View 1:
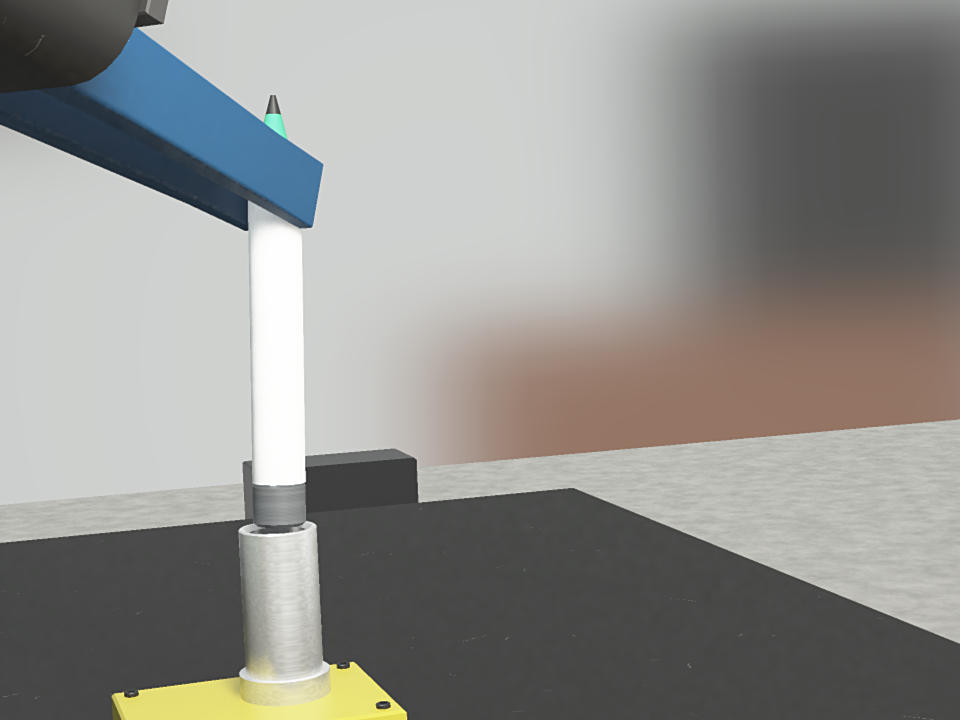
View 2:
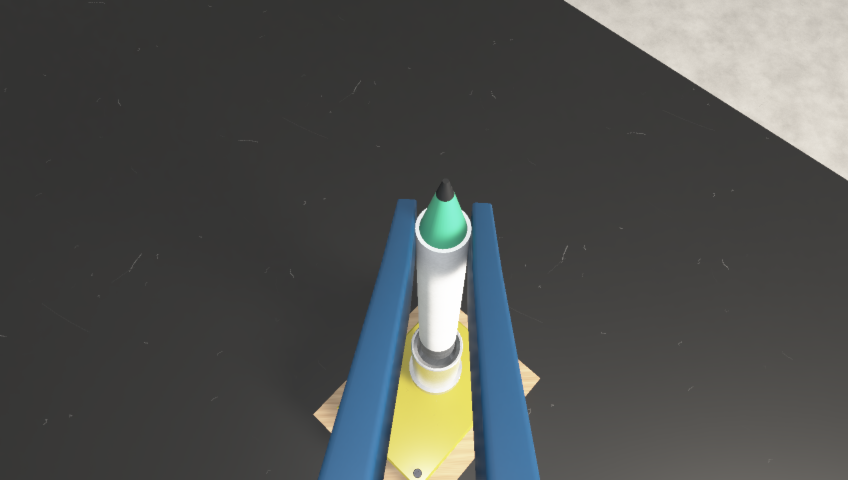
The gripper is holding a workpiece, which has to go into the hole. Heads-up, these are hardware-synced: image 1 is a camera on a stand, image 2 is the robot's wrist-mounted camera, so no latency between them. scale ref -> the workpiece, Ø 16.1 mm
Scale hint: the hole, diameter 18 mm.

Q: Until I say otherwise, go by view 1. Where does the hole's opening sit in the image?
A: (277, 527)

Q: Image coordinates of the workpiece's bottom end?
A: (279, 524)

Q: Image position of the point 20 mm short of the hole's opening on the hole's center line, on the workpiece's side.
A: (274, 462)

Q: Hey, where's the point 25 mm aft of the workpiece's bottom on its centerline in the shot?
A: (278, 443)

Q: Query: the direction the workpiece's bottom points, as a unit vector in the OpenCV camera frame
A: [0.01, 1.00, 0.03]

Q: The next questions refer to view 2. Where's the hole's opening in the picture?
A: (436, 345)

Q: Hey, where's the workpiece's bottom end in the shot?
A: (437, 342)

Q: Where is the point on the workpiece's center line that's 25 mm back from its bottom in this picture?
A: (438, 324)

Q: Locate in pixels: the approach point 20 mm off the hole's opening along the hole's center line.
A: (437, 333)

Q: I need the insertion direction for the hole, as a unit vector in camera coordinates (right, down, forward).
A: [0.01, 0.42, 0.91]

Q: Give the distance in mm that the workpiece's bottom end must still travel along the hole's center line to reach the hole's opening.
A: 1 mm

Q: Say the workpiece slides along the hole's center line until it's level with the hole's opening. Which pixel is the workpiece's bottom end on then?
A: (437, 342)

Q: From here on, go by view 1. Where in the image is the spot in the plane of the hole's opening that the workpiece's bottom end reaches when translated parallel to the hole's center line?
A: (279, 526)

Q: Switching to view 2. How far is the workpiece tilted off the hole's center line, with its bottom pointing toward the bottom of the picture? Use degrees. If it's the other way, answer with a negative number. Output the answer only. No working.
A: 3

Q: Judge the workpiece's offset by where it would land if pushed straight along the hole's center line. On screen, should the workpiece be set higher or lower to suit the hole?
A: lower
